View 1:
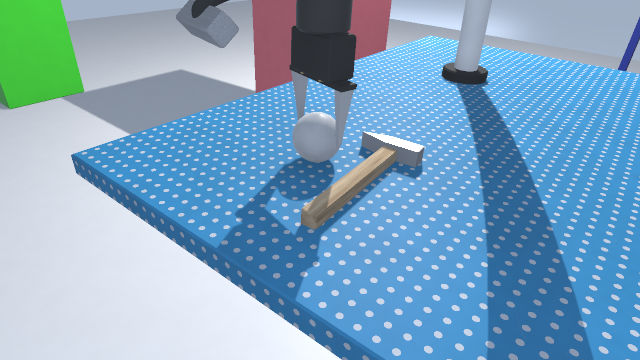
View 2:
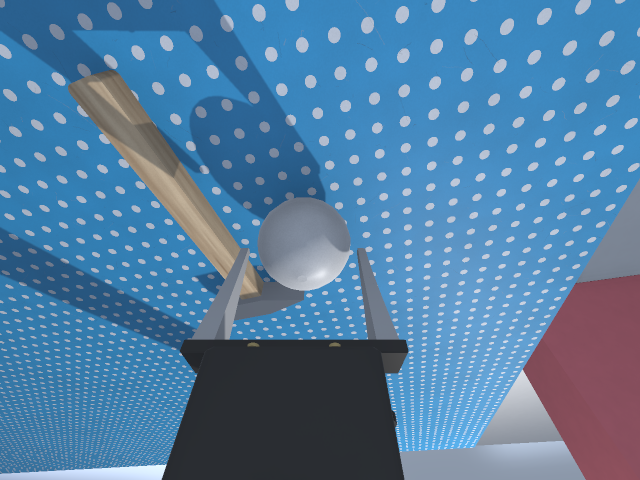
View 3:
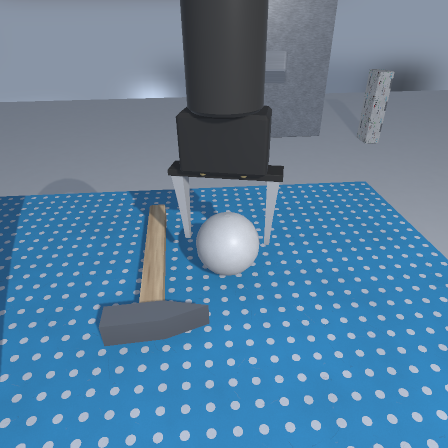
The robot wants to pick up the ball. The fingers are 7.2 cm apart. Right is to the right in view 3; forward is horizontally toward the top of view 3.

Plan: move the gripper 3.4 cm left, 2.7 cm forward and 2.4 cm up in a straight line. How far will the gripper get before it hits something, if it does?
About 0.9 cm
